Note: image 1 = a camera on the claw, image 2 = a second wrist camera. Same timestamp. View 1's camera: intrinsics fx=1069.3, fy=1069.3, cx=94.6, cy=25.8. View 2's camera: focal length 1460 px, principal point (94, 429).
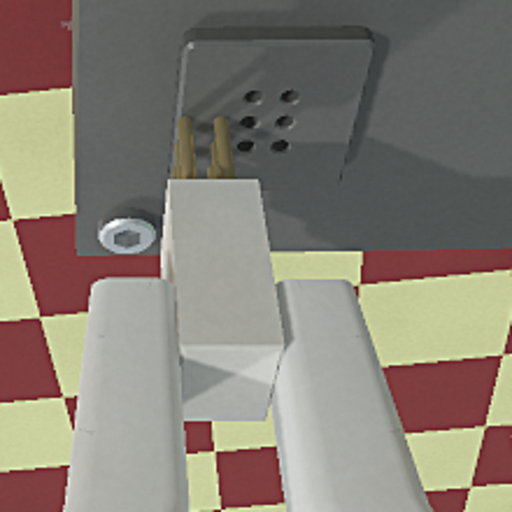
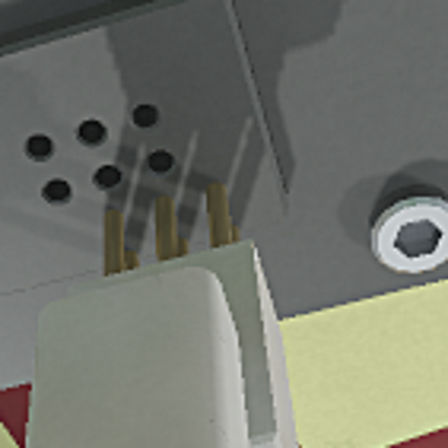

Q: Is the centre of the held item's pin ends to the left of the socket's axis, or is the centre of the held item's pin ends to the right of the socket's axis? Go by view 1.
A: Left
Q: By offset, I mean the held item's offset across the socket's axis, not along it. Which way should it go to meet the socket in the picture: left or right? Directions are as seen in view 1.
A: Right
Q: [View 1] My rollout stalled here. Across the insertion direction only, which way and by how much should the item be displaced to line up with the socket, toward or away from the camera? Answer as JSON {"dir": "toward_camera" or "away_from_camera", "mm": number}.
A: {"dir": "toward_camera", "mm": 1.4}
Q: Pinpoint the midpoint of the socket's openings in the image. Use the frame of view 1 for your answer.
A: (267, 123)
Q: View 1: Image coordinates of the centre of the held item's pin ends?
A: (199, 146)
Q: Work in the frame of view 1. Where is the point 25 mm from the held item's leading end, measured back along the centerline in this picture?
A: (224, 377)
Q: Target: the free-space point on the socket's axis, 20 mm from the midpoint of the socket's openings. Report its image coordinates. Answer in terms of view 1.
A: (304, 300)
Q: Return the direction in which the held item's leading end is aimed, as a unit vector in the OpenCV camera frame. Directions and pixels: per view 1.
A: [-0.01, -0.67, 0.75]
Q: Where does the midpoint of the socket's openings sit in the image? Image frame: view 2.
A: (100, 155)
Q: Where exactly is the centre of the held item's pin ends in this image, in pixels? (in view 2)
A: (171, 225)
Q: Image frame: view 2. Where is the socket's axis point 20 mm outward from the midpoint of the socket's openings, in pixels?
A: (99, 354)
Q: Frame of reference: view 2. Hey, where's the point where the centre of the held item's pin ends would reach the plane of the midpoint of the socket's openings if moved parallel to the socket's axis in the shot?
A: (171, 223)
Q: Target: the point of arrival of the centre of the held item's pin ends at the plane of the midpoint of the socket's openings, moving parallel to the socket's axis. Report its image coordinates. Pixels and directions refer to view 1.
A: (199, 144)
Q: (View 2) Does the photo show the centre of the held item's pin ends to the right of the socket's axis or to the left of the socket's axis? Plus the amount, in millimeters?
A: Right, 4.5 mm
